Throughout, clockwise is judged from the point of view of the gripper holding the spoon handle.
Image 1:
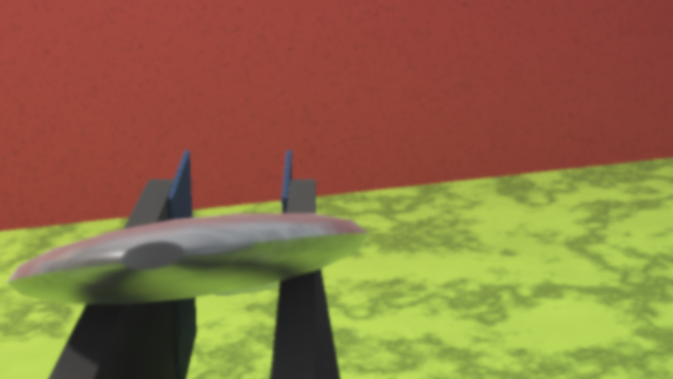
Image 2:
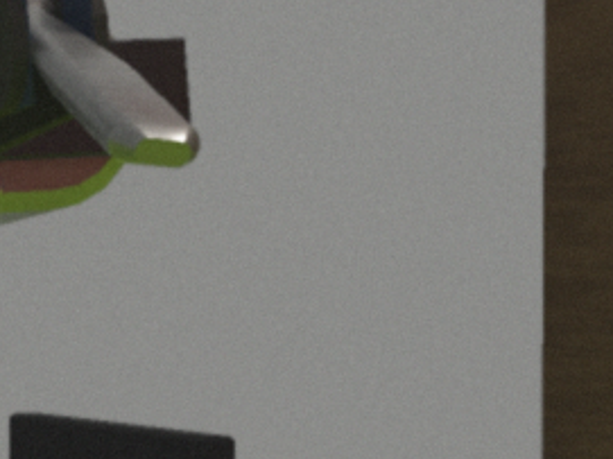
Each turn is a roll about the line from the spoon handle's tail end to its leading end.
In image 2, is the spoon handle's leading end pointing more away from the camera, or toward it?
Toward

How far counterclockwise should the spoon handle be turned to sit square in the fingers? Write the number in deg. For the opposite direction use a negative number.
-8

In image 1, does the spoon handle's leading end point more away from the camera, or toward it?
Away
